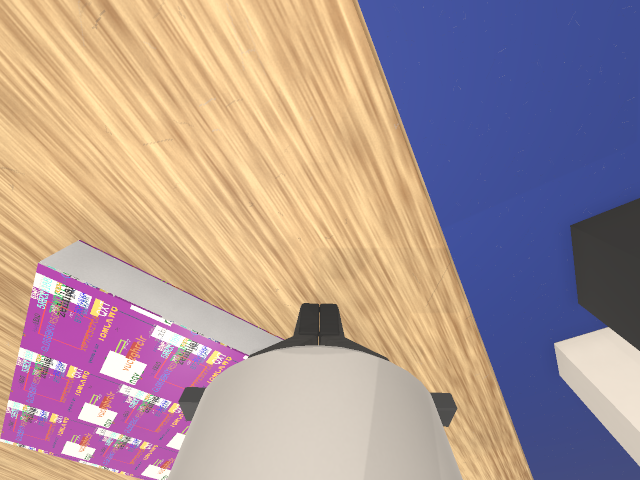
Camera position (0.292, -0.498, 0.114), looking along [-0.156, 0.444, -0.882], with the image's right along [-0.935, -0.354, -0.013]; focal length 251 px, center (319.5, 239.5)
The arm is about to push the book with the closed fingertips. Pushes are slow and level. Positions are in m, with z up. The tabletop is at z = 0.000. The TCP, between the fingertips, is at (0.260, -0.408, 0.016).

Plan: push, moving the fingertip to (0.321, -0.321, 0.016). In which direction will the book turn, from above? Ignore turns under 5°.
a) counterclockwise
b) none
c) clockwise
b
